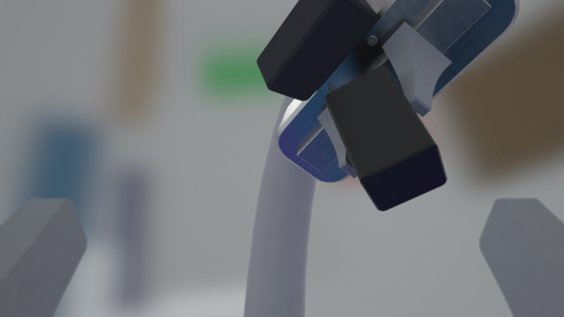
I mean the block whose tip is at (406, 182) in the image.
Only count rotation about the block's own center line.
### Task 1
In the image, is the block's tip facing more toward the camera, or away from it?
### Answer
Toward
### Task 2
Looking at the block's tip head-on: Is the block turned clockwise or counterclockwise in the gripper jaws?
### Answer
Clockwise
